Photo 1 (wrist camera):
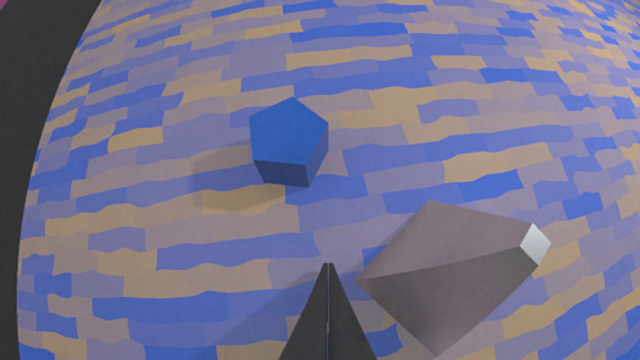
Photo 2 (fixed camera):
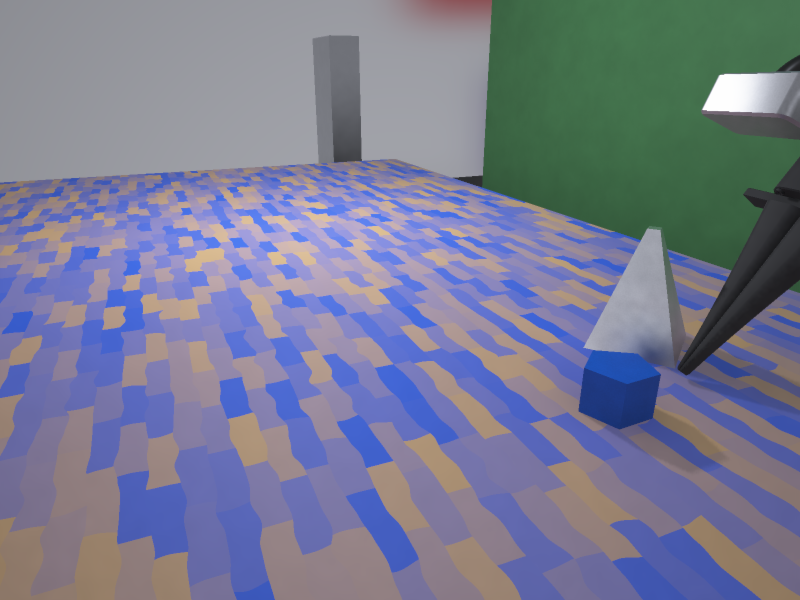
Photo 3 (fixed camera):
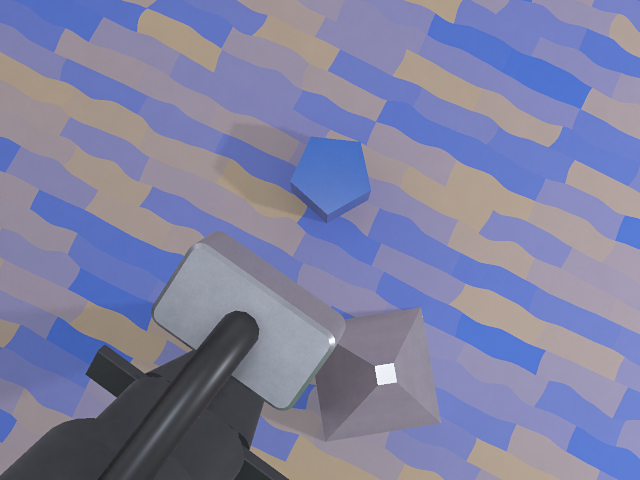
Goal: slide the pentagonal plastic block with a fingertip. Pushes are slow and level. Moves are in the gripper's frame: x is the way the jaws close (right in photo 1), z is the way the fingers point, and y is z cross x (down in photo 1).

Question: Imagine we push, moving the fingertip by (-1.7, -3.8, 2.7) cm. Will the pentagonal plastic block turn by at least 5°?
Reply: No.
